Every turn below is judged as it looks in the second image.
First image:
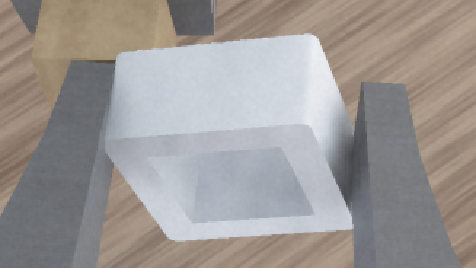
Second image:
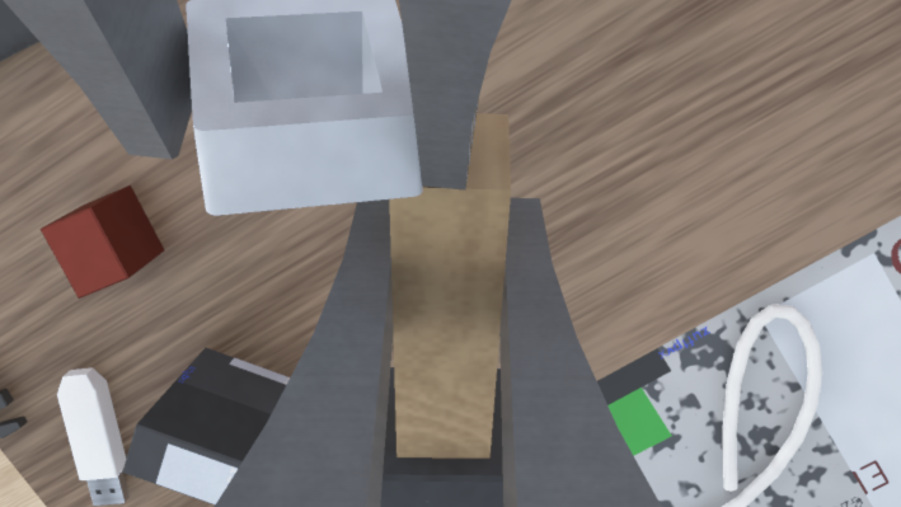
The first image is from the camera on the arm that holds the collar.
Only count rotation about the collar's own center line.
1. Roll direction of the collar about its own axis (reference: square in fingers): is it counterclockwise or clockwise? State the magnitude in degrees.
counterclockwise, 19°
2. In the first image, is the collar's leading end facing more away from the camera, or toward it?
away
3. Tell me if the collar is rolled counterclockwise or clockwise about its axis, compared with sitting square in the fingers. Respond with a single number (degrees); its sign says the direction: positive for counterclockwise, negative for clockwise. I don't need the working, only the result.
19
